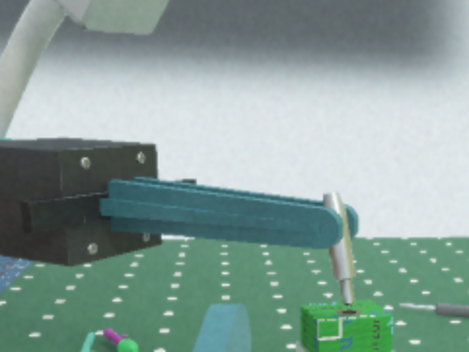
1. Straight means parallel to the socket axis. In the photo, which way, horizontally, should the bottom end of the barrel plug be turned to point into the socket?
Left
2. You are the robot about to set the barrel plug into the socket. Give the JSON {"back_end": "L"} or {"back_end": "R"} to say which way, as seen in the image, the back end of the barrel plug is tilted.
{"back_end": "L"}
